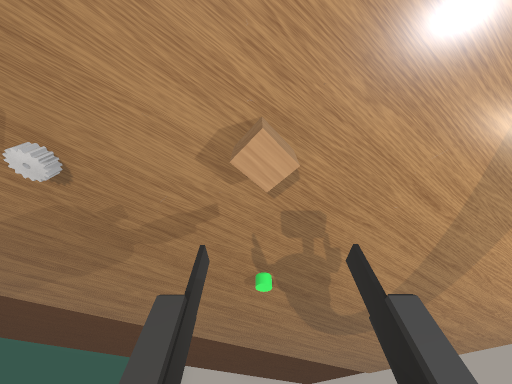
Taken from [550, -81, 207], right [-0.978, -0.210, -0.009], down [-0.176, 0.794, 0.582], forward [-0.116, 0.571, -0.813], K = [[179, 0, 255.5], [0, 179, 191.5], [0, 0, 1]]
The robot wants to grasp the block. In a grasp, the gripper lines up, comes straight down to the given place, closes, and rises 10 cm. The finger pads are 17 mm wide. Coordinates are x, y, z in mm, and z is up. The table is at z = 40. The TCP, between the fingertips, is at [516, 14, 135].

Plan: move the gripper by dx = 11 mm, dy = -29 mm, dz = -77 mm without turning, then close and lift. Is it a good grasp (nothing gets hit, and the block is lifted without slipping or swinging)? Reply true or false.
true

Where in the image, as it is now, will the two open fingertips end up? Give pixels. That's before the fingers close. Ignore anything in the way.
[216, 159] and [318, 157]

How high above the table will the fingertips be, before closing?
18 mm

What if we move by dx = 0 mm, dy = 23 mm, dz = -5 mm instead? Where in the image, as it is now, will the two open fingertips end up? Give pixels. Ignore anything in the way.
[207, 265] and [330, 264]

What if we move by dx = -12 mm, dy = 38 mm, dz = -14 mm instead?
[223, 267] and [332, 266]

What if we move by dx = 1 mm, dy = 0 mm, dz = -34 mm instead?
[215, 216] and [329, 215]

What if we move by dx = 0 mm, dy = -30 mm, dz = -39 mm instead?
[221, 183] and [347, 182]

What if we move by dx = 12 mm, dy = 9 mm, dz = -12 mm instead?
[194, 243] and [320, 242]

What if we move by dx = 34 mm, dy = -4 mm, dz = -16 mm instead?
[164, 223] and [297, 222]

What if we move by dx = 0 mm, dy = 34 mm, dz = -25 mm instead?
[211, 251] and [317, 251]
